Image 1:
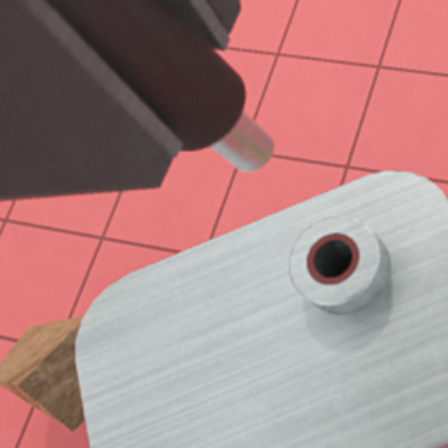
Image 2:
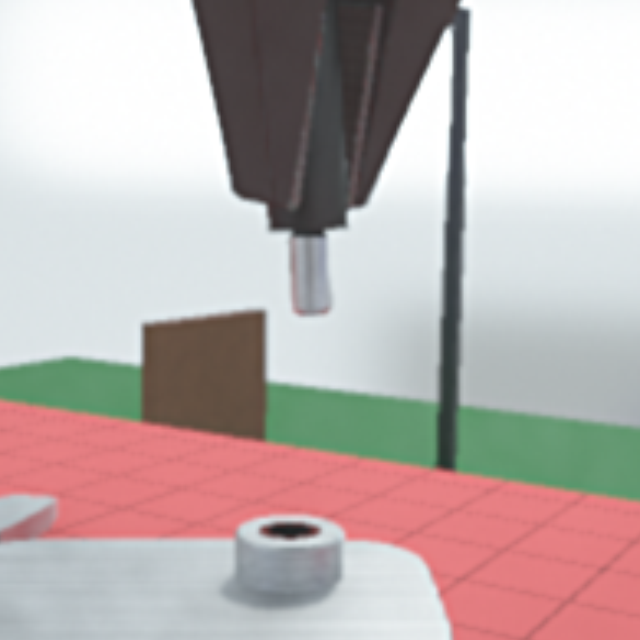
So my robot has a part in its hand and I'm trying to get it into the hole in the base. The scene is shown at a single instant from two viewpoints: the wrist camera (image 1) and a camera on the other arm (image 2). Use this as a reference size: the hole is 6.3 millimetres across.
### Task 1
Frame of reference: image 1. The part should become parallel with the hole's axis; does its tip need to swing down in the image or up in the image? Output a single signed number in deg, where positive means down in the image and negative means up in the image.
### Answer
-1

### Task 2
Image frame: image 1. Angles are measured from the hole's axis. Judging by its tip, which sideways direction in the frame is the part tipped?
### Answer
Right

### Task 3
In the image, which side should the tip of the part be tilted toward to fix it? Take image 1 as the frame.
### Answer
Left

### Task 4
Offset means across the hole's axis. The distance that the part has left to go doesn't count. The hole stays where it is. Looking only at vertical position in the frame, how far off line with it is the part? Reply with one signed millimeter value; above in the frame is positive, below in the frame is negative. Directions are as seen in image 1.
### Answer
+3 mm

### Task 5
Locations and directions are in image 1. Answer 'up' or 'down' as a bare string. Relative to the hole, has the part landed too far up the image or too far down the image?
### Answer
up
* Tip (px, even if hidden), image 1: (256, 154)
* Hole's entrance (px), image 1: (332, 258)
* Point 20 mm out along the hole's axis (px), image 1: (274, 208)
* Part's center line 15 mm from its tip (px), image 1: (176, 86)
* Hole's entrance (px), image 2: (289, 530)
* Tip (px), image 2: (312, 315)
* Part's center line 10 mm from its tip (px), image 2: (308, 238)
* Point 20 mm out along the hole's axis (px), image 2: (292, 382)
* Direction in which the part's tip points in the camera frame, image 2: [0.05, 0.99, 0.10]
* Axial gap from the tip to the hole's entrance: 29 mm
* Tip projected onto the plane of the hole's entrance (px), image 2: (308, 524)
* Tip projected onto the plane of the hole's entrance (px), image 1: (343, 238)
